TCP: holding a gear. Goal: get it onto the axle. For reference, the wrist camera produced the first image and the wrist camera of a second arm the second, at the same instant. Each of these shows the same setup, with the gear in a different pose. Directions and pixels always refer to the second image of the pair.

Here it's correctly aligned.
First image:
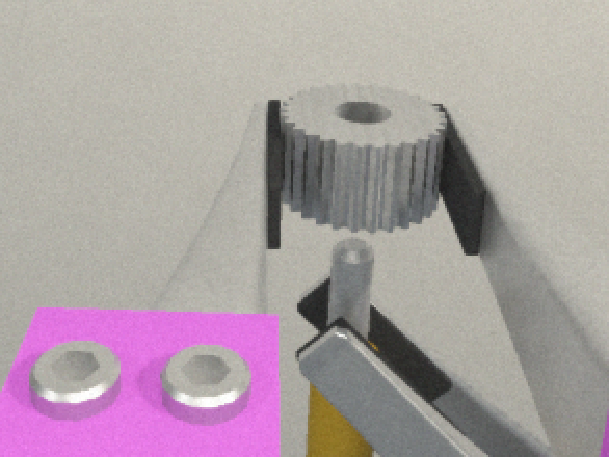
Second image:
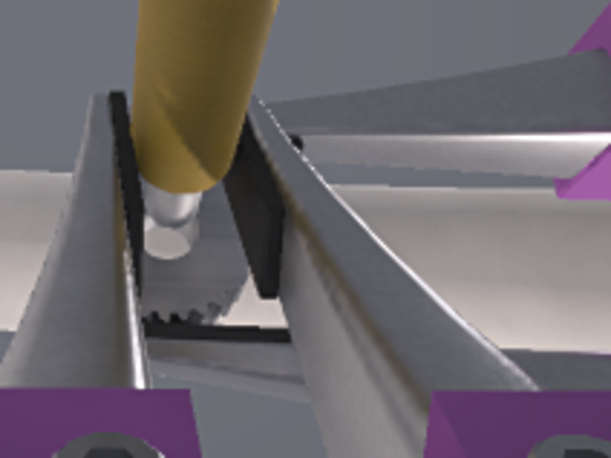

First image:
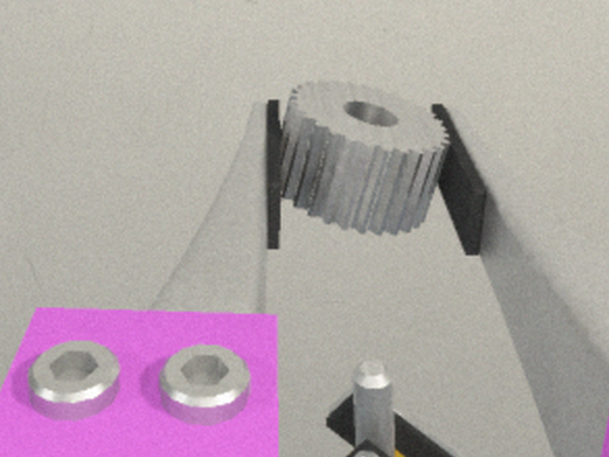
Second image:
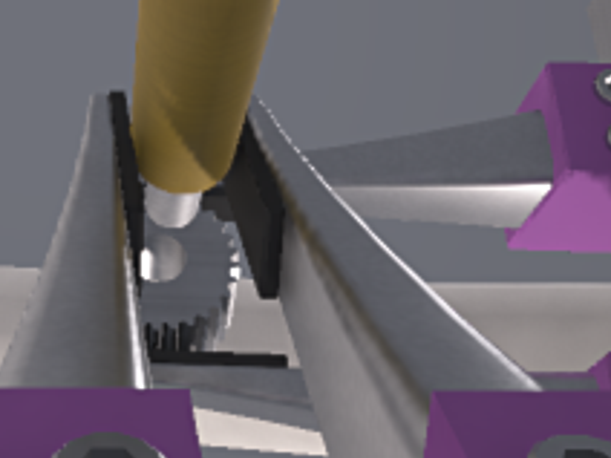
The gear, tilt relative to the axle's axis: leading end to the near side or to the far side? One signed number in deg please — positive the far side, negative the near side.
+17
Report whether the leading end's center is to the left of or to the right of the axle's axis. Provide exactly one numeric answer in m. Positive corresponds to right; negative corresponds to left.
-0.0004
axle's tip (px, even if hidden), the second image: [170, 205]

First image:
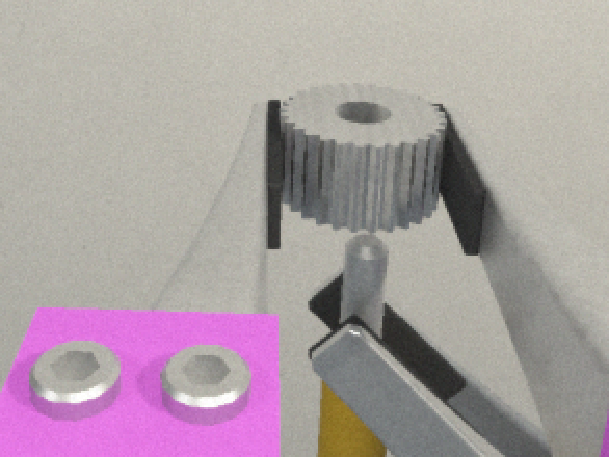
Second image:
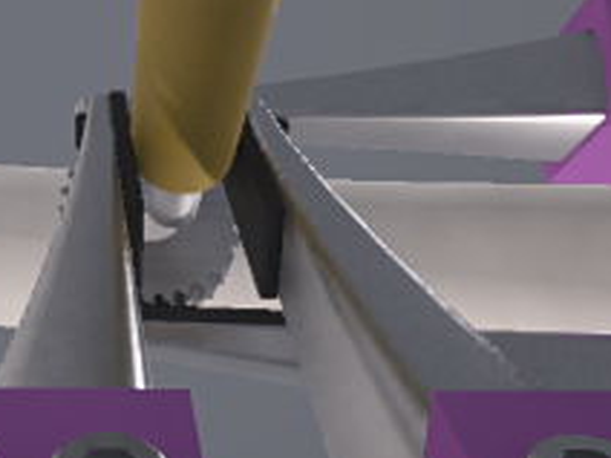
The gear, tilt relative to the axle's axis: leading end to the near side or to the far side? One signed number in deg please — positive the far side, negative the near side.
0
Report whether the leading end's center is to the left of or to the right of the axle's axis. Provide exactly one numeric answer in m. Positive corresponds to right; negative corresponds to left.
-0.0021
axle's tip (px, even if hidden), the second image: [170, 205]
